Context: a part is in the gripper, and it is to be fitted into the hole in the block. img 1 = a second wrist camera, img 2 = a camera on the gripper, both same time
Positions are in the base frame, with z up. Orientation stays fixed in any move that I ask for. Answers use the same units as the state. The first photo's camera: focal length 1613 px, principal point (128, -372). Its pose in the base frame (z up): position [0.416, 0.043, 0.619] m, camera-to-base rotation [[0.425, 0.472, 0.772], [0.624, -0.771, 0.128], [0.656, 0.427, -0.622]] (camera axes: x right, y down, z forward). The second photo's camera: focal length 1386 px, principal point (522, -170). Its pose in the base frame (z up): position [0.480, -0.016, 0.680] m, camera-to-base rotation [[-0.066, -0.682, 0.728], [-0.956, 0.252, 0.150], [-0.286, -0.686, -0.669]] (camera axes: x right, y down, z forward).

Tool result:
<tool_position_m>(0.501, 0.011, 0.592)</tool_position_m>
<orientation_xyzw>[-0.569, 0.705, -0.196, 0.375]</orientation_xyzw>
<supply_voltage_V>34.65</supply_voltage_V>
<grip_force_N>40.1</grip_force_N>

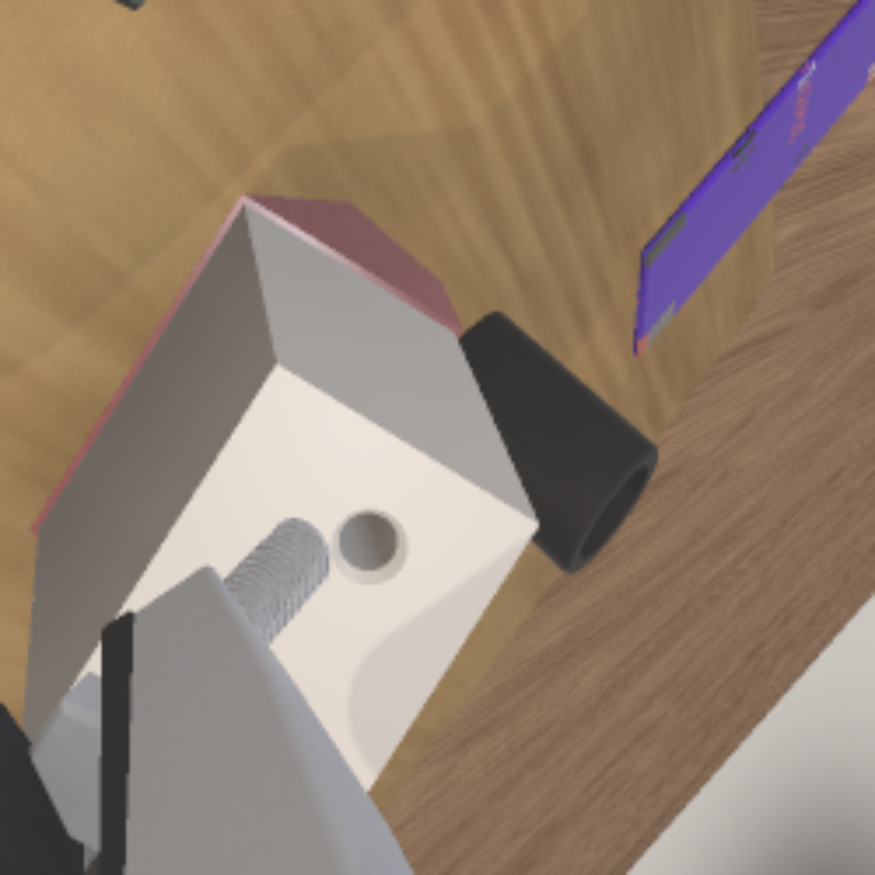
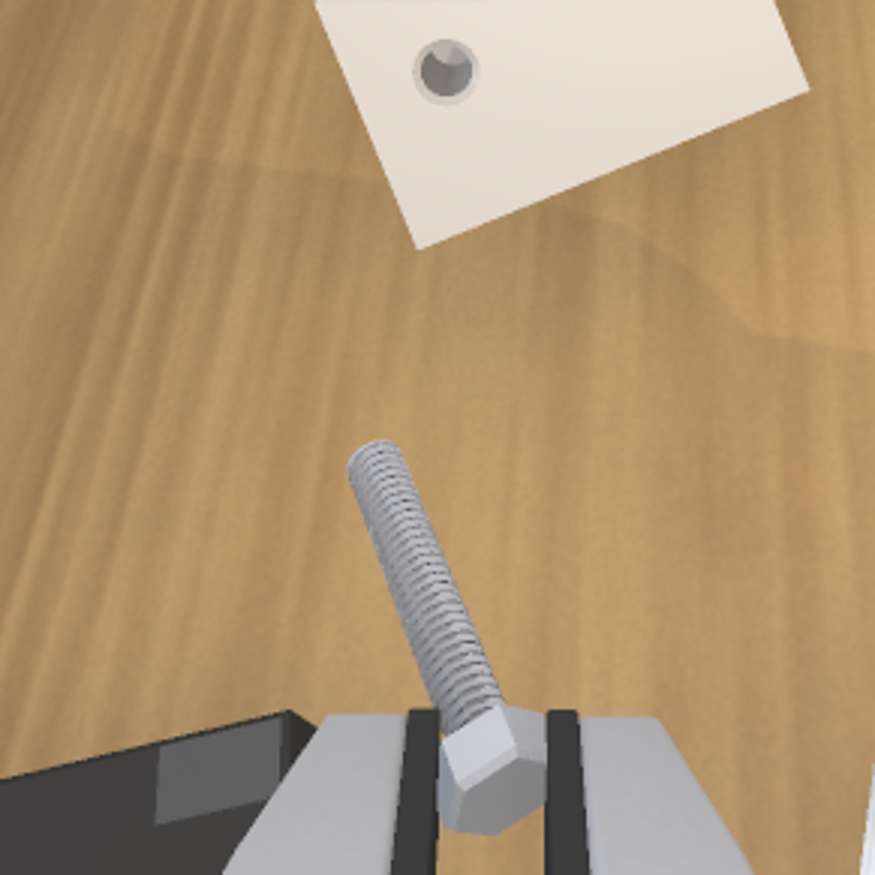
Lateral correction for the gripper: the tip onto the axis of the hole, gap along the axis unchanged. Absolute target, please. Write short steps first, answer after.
Now at (0.501, 0.011, 0.592)
Move by (0.013, -0.009, 0.013)
x: 0.501 + 0.013 = 0.514
y: 0.011 - 0.009 = 0.002
z: 0.592 + 0.013 = 0.605
So: (0.514, 0.002, 0.605)
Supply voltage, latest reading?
34.65 V
